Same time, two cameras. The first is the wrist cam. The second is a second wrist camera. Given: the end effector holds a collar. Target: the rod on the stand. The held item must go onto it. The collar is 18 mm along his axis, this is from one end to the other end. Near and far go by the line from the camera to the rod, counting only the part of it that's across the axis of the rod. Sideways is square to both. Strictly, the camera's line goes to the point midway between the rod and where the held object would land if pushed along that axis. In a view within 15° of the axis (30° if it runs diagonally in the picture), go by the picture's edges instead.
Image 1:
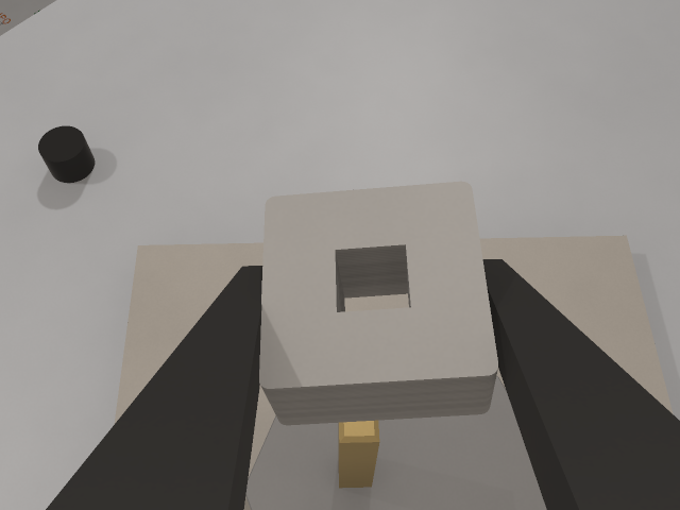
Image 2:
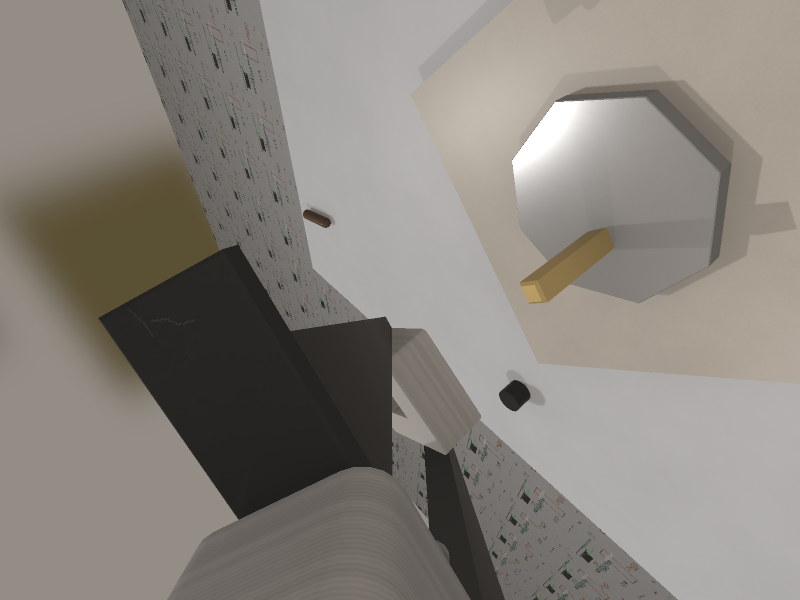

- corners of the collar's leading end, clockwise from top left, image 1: [281, 248], [466, 234], [491, 414], [277, 426]
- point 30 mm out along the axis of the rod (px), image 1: [362, 380]
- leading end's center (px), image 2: [425, 369]
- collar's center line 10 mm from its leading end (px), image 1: [374, 299]
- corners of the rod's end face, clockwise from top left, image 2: [520, 286], [534, 284], [542, 301], [528, 302]
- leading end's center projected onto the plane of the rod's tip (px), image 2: [529, 289]
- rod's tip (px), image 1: [358, 421]
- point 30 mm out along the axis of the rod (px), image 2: [483, 331]
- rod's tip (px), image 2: [531, 293]

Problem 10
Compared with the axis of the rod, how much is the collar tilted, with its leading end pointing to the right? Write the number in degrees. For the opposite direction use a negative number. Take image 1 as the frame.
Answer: +6

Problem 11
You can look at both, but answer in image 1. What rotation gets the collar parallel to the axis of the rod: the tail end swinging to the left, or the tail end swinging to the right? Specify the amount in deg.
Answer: 6 deg right
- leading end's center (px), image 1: [377, 324]
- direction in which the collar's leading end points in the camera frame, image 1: [0.10, 0.53, 0.84]
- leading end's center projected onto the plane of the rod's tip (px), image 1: [366, 420]

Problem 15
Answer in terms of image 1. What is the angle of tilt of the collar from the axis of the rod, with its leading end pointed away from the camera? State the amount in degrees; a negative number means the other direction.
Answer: -1
